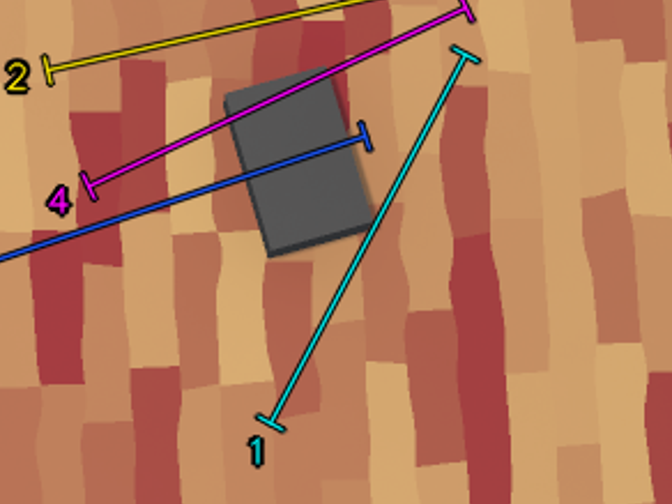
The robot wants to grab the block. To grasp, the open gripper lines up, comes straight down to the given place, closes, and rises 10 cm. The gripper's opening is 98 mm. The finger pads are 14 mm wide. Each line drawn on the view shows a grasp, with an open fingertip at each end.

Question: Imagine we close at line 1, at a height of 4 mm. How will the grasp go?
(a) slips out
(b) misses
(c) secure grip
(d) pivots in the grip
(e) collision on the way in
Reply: a
